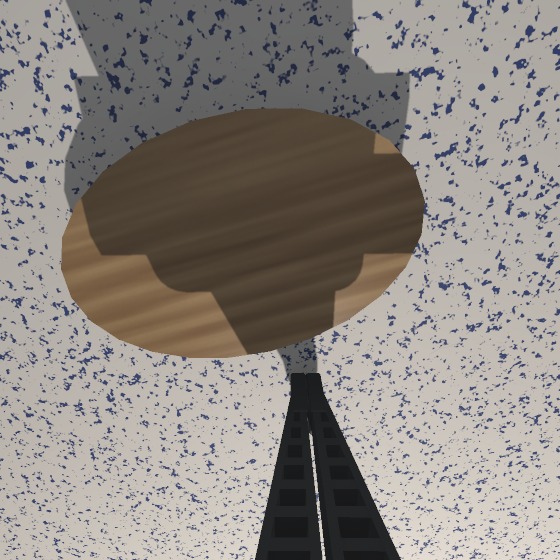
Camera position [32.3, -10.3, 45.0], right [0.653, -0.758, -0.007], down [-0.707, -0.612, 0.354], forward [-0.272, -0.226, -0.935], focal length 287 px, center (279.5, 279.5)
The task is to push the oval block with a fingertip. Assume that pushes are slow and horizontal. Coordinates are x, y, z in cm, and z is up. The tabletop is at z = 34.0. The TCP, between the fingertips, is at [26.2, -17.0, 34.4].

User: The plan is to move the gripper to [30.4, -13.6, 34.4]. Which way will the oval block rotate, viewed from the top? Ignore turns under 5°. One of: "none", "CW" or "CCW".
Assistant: CCW
